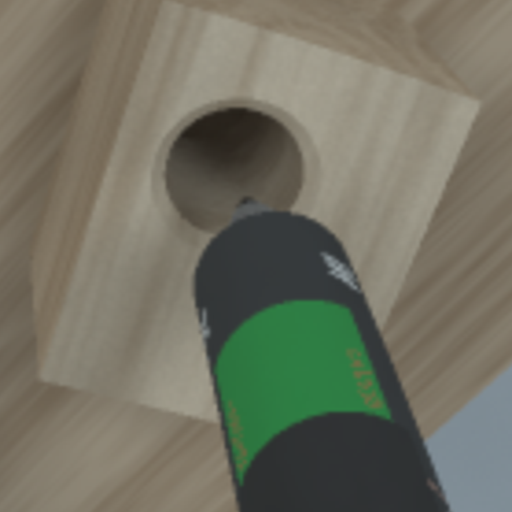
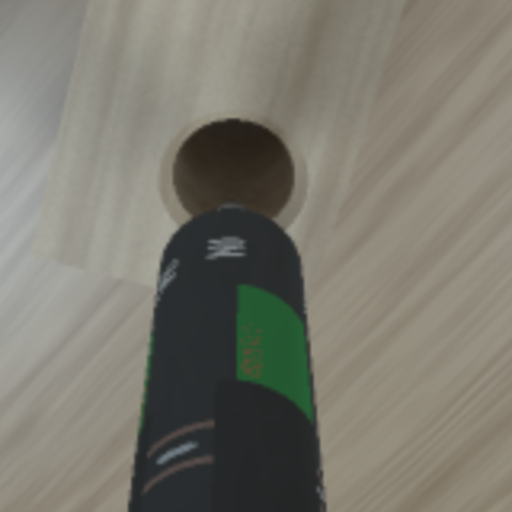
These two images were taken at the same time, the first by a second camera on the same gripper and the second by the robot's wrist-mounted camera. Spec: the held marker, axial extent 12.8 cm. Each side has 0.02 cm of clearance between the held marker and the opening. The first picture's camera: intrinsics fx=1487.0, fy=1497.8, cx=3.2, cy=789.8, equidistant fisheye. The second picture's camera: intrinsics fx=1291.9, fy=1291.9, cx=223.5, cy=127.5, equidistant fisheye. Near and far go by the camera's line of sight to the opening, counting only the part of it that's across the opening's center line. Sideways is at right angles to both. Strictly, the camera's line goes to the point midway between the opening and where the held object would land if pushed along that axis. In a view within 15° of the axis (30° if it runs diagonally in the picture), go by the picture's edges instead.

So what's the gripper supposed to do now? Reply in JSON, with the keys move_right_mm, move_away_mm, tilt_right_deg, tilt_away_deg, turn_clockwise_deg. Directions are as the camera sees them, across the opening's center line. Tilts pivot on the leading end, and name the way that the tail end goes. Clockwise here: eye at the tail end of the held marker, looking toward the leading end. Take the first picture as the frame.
{"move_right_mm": 0.0, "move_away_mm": 0.0, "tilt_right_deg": 2, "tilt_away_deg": -1, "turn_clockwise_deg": 0}
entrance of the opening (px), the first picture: [237, 178]
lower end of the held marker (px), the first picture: [247, 203]
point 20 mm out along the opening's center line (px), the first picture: [261, 239]
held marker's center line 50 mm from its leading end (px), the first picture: [311, 408]
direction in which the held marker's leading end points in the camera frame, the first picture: [0.01, -0.72, 0.70]
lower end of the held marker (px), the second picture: [231, 205]
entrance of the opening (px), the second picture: [233, 181]
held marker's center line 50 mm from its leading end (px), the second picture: [229, 380]
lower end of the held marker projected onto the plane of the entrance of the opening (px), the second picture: [233, 181]
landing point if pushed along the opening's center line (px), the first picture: [236, 178]

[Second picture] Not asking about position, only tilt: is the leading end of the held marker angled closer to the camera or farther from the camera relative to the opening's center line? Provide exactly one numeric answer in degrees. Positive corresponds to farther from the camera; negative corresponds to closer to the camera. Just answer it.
1
